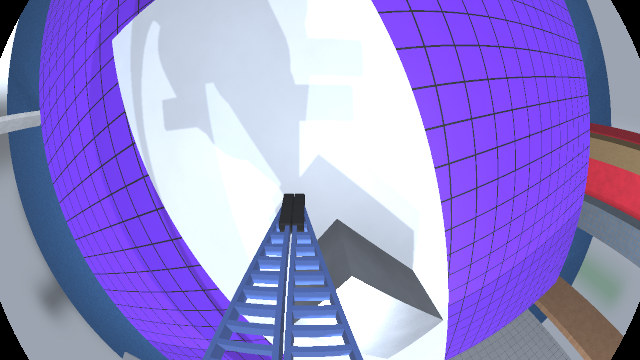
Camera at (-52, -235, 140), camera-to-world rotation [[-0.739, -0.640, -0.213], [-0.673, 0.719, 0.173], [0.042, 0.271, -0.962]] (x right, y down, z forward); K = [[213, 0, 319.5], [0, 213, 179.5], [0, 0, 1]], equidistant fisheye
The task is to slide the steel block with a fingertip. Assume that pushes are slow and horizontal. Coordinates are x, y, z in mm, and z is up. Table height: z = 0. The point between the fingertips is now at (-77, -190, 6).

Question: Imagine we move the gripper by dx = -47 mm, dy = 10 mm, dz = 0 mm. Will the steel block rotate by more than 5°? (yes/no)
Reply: no
